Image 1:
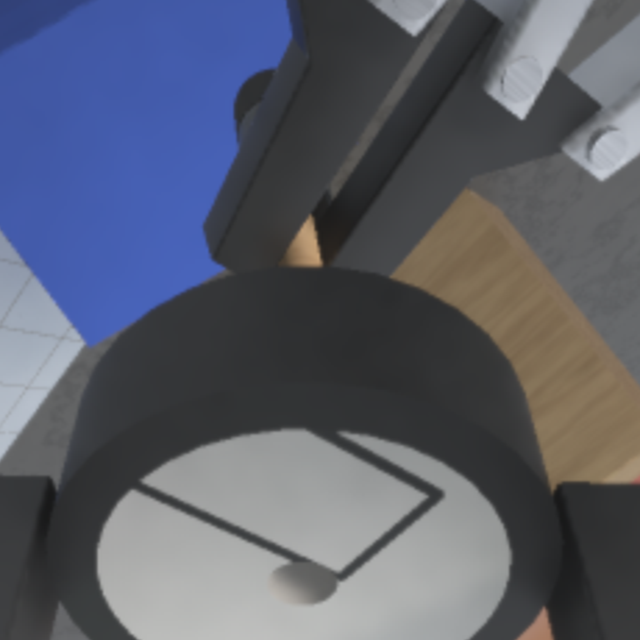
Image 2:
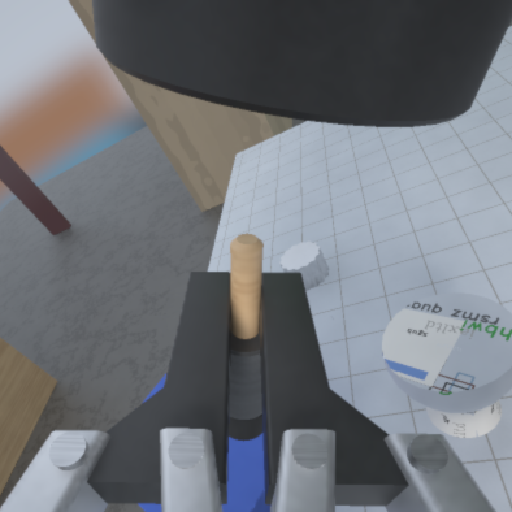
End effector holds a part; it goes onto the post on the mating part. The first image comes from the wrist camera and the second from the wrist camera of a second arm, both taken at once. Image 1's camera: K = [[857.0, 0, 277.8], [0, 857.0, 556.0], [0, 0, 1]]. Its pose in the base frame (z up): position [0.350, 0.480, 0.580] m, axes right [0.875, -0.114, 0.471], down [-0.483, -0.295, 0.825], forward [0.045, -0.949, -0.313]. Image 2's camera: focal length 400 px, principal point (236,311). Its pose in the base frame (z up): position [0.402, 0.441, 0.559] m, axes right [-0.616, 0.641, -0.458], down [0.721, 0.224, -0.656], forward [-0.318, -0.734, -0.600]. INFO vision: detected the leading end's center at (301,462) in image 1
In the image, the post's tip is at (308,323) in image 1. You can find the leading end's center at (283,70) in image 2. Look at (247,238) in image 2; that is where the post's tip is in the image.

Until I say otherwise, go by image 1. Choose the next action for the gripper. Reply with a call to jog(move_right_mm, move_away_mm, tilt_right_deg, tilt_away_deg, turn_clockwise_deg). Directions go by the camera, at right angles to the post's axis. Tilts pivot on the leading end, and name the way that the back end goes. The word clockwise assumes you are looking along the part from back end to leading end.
jog(3.0, 2.8, 5, 5, 0)
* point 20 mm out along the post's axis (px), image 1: (328,445)
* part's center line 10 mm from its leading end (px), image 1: (302,536)
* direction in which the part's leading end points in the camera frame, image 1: [0.01, -0.76, 0.65]
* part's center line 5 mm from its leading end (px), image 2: (291,21)
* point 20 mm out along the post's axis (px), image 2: (249,107)
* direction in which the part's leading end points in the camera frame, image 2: [-0.13, 0.75, 0.65]
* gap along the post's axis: 24.3 mm
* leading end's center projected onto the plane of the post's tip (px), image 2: (271,239)
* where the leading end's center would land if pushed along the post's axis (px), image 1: (280,308)
